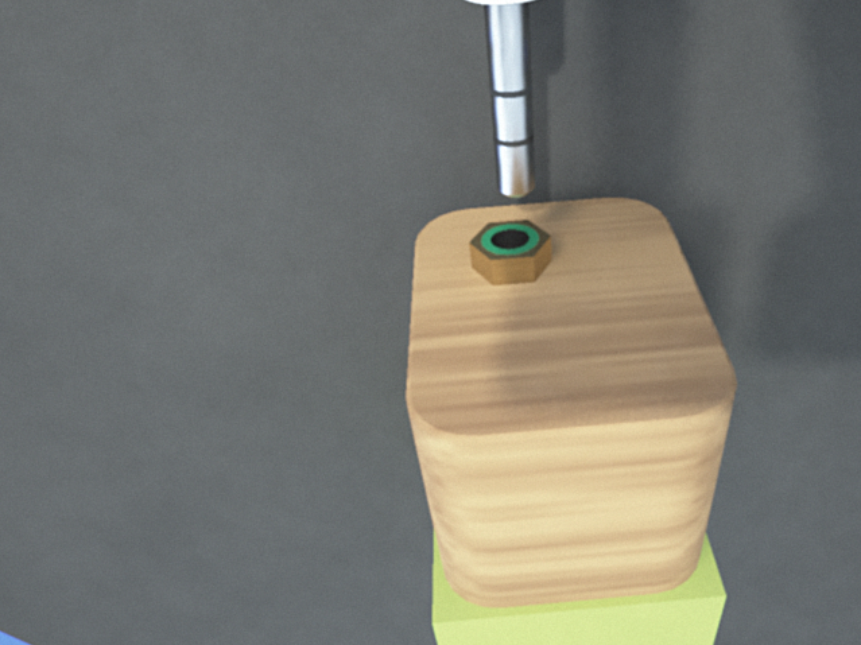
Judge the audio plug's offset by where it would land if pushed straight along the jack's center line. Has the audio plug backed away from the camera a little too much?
Yes
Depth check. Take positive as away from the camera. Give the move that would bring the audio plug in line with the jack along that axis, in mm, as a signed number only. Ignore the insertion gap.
-3.2
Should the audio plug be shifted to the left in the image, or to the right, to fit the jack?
It should be shifted to the left.
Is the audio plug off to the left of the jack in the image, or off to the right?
It's off to the right.
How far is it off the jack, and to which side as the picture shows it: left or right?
1.6 mm to the right
